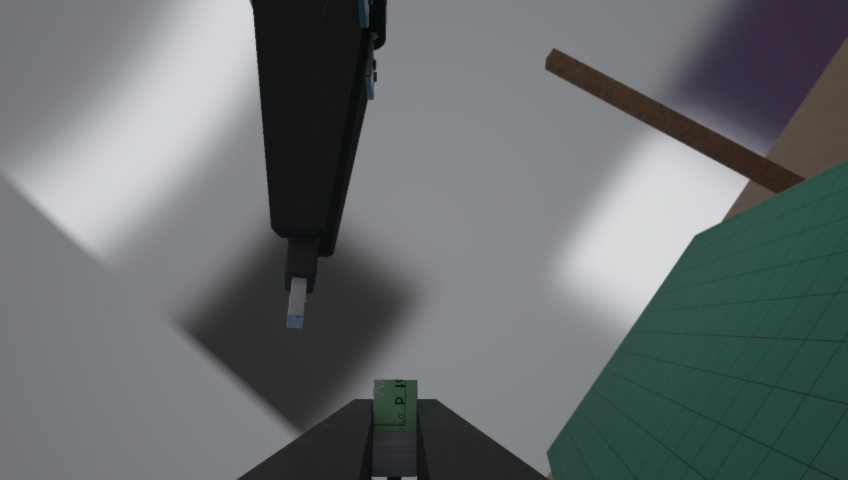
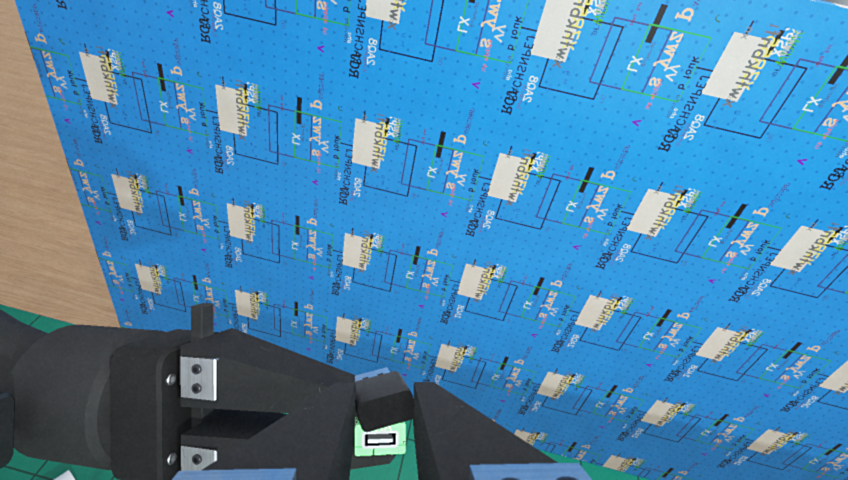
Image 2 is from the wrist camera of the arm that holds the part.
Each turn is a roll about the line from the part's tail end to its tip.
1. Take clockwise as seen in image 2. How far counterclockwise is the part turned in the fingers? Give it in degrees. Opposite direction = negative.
12
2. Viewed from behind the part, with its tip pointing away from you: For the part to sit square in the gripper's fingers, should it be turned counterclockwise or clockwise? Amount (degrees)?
Clockwise, 12°
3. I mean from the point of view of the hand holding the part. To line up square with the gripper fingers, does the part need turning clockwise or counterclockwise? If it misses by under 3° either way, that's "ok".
Clockwise
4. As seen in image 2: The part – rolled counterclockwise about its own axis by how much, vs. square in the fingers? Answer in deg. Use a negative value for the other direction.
12
